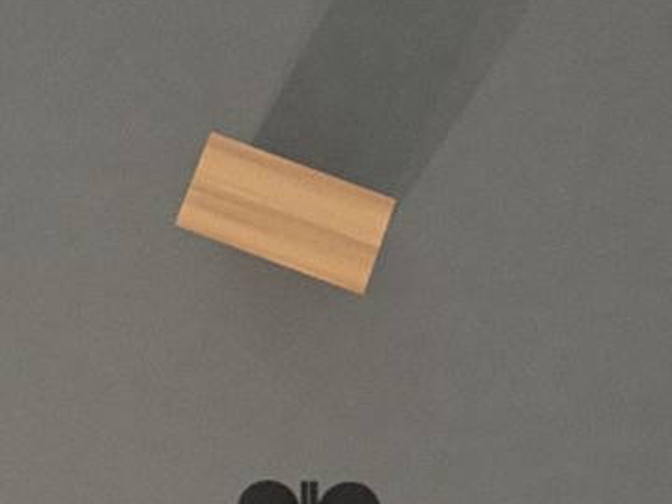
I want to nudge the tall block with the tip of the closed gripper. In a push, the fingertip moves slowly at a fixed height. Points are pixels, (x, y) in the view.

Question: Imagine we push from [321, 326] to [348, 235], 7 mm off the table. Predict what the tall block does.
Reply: It slides, and turns counterclockwise by about 20° (seen from above).
